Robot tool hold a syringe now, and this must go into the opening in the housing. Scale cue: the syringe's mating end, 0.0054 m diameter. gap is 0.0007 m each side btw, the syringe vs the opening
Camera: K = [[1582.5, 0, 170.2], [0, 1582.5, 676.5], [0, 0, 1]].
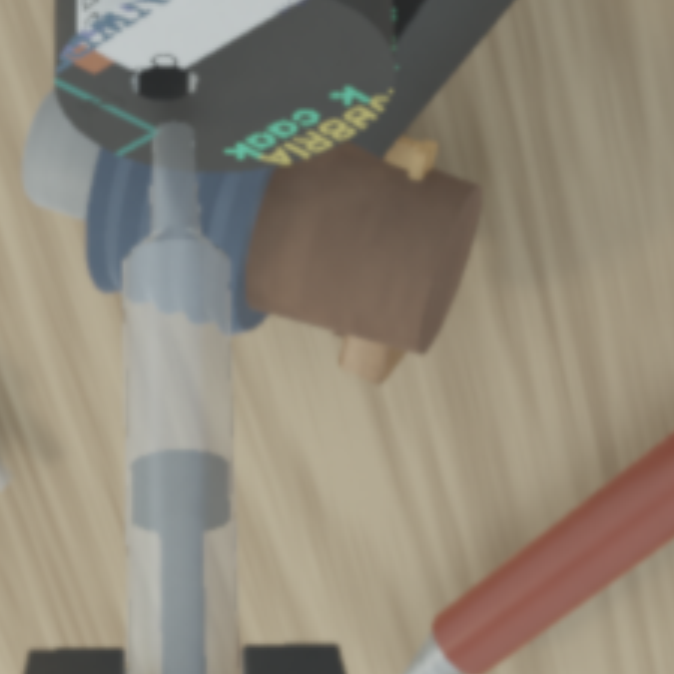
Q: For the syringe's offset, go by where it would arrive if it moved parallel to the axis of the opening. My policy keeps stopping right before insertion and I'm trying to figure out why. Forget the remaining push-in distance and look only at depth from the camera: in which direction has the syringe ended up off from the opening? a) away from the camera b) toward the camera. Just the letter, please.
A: a

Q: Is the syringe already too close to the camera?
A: No

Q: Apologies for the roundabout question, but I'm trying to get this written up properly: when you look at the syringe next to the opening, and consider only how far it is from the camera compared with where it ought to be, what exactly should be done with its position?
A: Move it closer to the camera

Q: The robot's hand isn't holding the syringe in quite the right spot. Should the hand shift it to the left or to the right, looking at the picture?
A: It should shift it to the left.
